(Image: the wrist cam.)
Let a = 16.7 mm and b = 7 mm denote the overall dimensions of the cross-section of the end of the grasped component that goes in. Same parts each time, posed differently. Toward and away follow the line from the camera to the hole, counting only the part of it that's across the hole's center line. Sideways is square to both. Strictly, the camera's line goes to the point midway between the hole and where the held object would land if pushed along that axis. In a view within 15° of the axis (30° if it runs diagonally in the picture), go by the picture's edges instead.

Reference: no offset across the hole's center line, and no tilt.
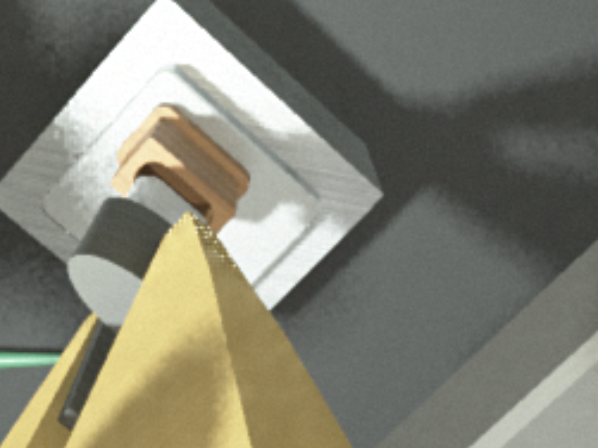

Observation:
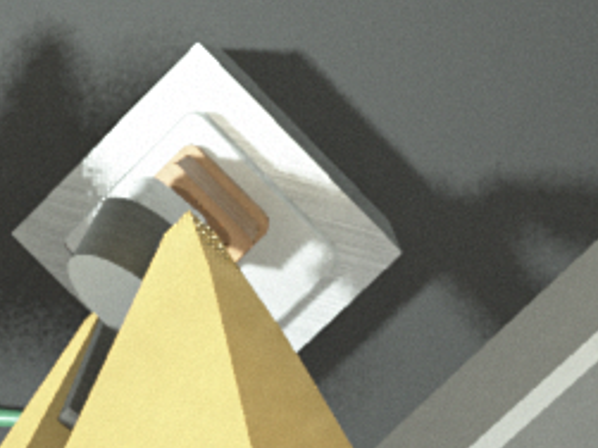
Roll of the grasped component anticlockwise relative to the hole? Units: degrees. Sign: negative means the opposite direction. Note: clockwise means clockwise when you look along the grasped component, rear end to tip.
3

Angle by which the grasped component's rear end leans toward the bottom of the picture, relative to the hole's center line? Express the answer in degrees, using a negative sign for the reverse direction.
9

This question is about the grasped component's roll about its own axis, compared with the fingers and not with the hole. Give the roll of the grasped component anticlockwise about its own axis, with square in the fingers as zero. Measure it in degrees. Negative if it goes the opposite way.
0

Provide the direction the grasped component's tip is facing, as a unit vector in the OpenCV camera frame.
[0.00, -0.30, 0.95]

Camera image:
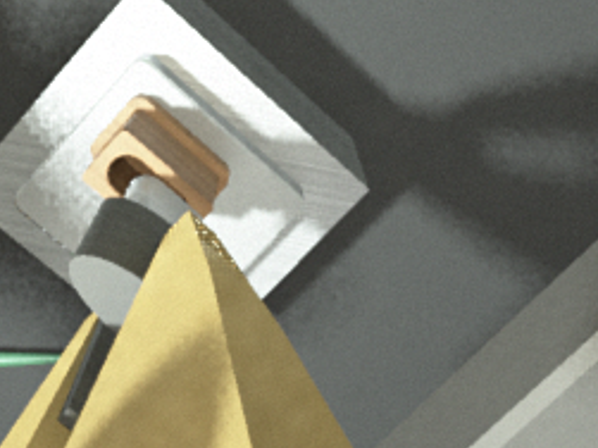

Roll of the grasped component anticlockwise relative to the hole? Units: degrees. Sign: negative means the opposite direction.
0

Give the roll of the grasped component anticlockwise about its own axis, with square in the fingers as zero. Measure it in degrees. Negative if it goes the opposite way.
0

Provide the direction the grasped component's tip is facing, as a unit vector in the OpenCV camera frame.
[-0.01, -0.30, 0.95]

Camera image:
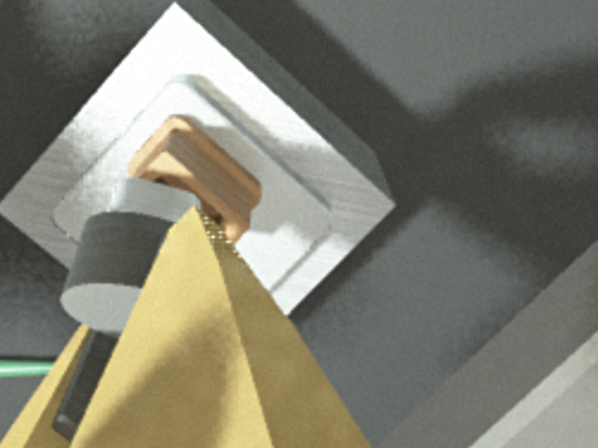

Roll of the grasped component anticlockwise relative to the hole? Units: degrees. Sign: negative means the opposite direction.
25

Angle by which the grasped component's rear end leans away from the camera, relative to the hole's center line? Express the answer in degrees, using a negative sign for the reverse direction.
2

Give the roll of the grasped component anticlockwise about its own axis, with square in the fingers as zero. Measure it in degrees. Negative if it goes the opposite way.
25

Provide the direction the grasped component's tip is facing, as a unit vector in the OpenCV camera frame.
[-0.06, -0.35, 0.93]

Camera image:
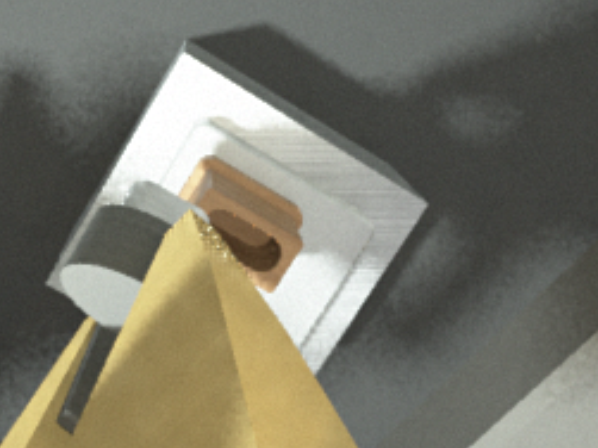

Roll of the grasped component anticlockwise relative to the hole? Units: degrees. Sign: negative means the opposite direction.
0

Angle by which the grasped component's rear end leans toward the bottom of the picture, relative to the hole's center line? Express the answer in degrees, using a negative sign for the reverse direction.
4

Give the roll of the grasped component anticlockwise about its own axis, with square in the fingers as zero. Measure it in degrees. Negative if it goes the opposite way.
11

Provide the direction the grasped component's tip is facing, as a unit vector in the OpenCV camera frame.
[0.00, -0.30, 0.95]

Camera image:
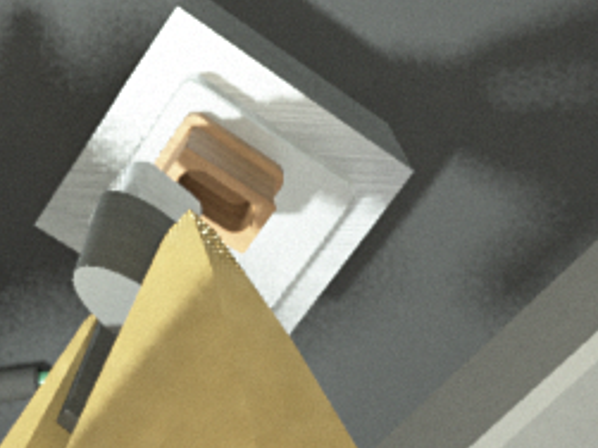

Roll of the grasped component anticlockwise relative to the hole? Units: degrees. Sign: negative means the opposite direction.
-8

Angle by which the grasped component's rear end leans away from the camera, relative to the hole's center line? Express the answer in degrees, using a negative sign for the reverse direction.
4

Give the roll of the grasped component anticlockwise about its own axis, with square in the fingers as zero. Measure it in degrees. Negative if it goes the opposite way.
0

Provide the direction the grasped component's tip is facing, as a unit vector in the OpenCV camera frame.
[-0.04, -0.39, 0.92]

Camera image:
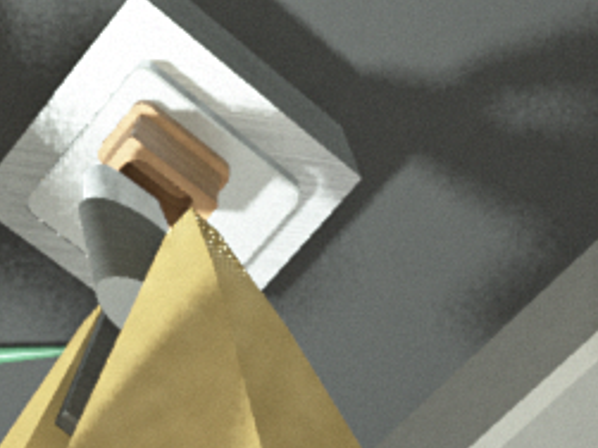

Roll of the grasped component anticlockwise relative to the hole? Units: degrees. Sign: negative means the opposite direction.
-2

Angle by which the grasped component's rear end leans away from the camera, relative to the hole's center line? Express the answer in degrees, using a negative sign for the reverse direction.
1

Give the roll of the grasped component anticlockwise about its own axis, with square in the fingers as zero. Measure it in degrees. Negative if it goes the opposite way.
-1

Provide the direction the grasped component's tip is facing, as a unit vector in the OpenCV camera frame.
[-0.26, -0.40, 0.88]

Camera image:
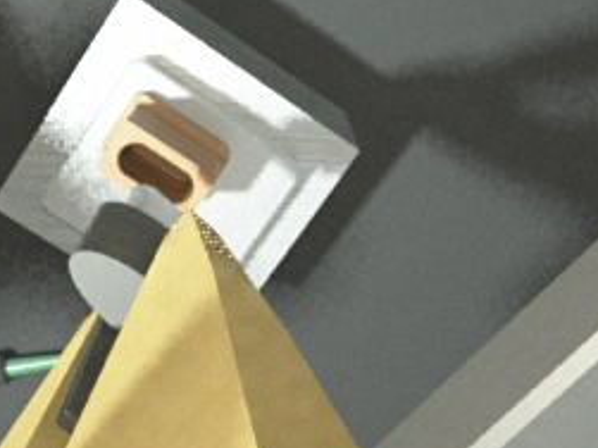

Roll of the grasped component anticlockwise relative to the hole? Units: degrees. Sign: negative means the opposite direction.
-8

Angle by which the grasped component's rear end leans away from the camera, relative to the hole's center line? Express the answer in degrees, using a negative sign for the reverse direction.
-2

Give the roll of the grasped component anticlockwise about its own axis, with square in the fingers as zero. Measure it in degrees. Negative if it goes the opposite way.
0

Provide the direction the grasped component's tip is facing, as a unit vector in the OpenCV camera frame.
[-0.03, -0.26, 0.97]
